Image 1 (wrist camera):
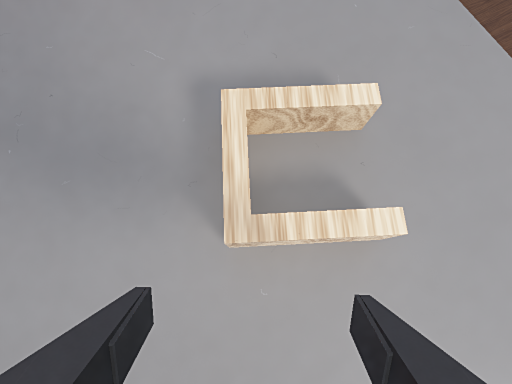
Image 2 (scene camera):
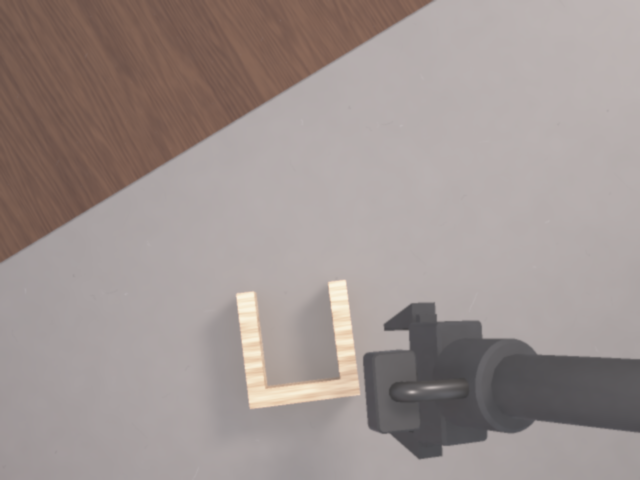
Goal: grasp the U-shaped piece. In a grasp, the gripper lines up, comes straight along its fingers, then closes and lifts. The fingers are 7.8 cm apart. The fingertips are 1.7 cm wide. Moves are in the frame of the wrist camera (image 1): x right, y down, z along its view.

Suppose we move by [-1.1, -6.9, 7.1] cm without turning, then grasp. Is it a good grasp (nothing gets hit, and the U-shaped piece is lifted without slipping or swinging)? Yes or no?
Yes

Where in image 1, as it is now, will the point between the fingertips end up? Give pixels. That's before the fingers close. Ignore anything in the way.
[237, 157]

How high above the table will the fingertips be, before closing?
1.8 cm

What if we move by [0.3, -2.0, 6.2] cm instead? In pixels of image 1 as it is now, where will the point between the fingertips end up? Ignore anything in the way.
[257, 234]

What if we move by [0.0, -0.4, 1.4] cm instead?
[252, 286]

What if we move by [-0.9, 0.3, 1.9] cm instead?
[233, 297]

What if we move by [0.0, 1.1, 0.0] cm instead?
[252, 336]
